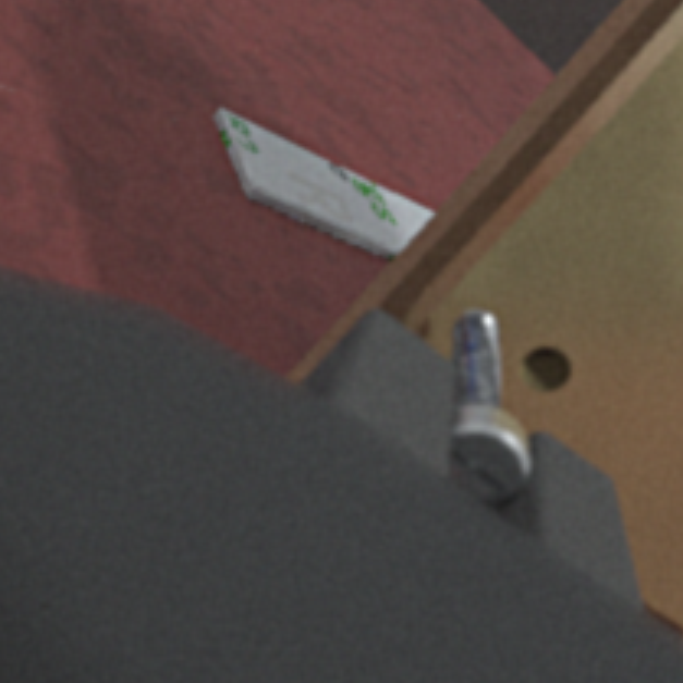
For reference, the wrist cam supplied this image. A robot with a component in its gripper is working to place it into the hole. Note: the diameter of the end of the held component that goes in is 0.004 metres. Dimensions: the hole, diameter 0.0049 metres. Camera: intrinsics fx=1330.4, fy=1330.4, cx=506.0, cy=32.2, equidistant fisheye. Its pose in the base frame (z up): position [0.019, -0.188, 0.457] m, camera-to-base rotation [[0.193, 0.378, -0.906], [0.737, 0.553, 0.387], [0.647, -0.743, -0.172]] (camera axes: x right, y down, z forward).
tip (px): (475, 330)
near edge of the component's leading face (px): (474, 310)
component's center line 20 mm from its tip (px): (475, 445)
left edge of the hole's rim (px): (519, 370)
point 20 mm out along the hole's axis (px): (554, 487)
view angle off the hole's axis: 28°
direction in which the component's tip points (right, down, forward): [-0.02, -0.21, 0.98]
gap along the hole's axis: 4.8 mm
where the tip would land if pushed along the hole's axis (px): (476, 306)
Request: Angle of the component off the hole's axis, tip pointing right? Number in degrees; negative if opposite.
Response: -1
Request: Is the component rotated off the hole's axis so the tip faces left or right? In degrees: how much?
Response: left, 1°
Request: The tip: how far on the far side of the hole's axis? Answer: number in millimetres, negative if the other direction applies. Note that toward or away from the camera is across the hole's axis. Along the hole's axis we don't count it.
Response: -6.6
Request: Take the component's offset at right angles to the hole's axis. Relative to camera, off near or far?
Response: Near
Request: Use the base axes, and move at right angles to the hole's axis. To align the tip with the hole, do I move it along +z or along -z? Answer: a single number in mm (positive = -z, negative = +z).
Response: +0.8
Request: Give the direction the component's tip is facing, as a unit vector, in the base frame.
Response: [-0.97, 0.25, -0.02]
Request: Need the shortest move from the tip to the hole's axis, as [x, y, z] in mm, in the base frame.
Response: [2.2, 8.8, -0.8]
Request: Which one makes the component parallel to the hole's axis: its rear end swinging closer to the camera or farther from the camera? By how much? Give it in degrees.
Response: farther, 1°
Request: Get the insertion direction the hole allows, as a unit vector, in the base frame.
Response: [-0.97, 0.24, 0.00]
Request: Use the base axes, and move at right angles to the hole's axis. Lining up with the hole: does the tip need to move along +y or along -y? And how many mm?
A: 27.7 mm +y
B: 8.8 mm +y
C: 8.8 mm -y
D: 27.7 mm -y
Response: B
